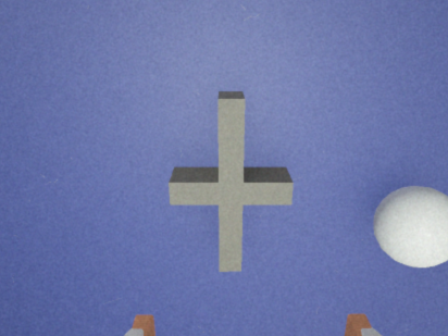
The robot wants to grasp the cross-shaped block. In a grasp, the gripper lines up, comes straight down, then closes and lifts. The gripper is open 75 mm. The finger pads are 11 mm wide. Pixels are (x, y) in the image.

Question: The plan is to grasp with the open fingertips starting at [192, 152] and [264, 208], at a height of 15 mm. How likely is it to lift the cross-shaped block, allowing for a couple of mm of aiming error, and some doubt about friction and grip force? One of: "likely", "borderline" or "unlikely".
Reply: likely
